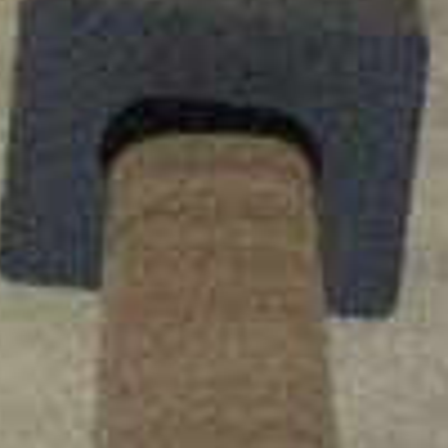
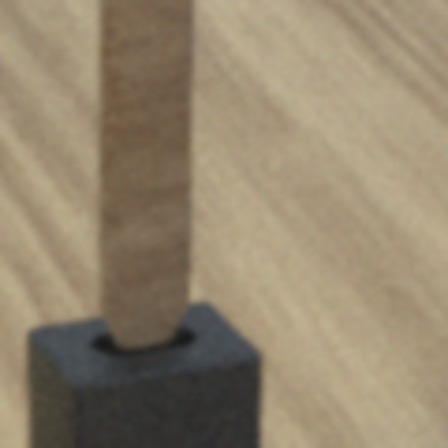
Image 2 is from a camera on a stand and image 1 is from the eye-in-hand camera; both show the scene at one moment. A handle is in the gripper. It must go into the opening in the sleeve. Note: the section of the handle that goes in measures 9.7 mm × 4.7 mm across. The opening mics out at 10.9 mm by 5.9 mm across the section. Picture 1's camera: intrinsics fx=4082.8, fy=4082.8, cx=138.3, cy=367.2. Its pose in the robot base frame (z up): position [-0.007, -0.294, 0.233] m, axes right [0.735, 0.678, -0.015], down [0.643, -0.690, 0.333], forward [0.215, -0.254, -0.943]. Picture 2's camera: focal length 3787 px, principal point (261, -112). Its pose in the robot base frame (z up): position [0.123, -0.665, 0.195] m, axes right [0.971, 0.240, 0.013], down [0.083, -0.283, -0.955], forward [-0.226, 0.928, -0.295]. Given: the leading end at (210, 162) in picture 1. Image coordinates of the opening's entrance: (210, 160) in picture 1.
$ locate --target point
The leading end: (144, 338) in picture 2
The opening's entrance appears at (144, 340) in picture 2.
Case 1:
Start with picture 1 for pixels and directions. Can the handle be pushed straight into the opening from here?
Not yet. Turn the handle 7 deg clockwise, as seen from its back end. Then guide it straight in.
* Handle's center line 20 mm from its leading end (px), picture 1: (212, 291)
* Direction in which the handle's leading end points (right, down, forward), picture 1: [0.01, -0.33, 0.94]
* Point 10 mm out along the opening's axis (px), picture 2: (144, 245)
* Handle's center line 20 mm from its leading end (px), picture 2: (145, 147)
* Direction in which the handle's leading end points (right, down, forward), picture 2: [-0.01, 0.96, 0.29]
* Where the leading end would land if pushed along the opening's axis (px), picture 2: (144, 340)
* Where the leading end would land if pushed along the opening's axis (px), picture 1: (210, 161)
